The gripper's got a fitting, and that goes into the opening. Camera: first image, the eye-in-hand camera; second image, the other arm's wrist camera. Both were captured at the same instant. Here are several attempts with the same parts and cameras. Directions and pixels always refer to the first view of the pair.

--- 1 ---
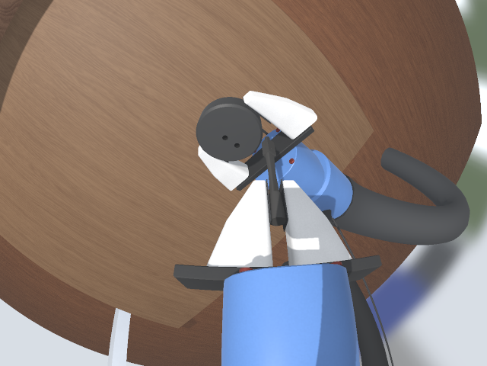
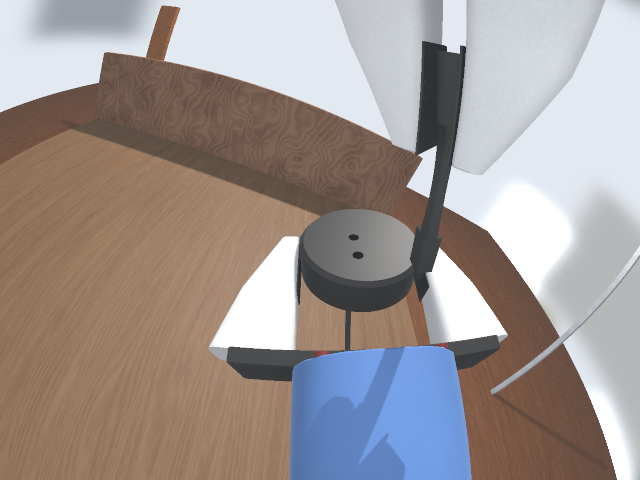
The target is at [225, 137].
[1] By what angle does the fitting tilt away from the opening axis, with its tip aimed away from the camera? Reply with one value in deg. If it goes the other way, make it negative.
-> -4
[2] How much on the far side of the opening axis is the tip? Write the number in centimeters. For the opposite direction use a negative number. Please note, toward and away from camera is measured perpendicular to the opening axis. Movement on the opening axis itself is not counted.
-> 0.08

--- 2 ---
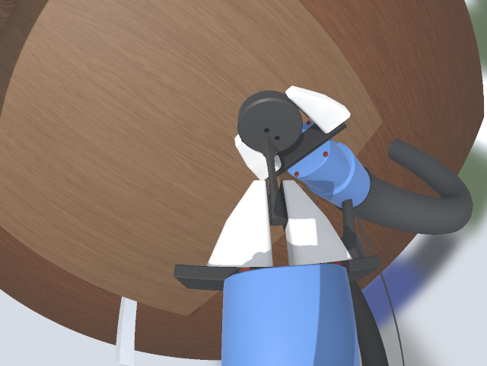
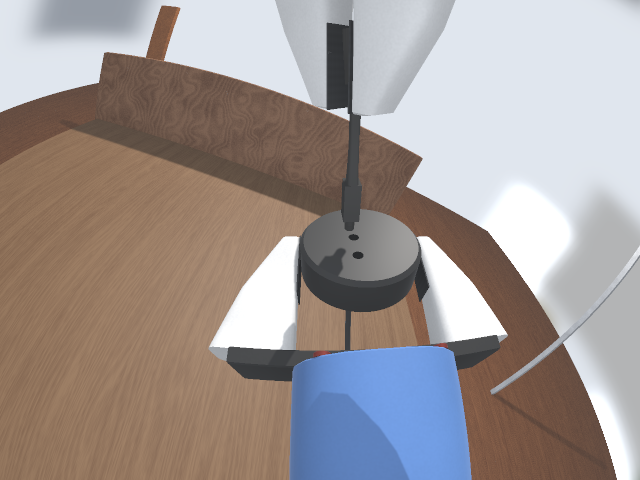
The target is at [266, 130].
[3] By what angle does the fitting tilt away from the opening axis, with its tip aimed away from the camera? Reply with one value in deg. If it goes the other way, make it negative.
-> 0
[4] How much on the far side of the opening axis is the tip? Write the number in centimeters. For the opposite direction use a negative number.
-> 0.31

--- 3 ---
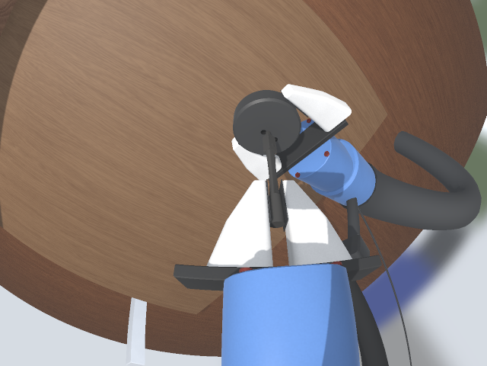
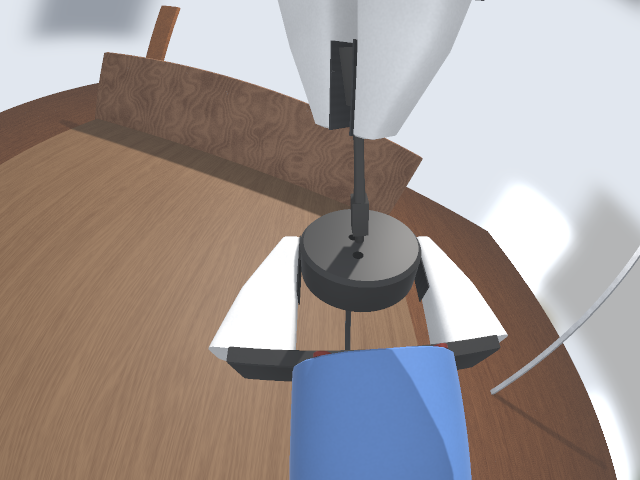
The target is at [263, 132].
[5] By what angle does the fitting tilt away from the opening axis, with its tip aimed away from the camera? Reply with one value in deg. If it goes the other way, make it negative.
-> -6
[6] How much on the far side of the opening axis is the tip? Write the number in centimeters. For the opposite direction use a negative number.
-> 0.07

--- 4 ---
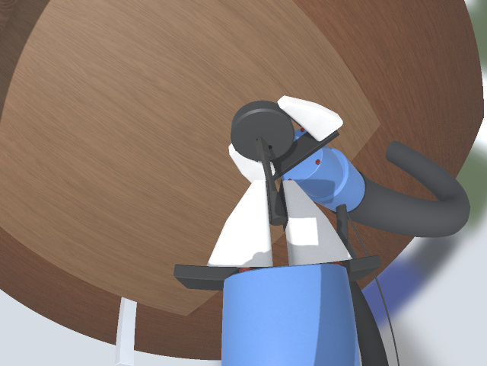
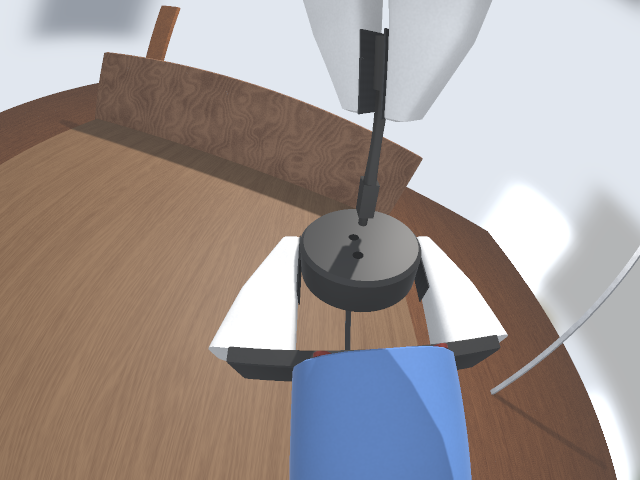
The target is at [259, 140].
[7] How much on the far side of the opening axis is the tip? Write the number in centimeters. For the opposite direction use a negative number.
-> -0.50
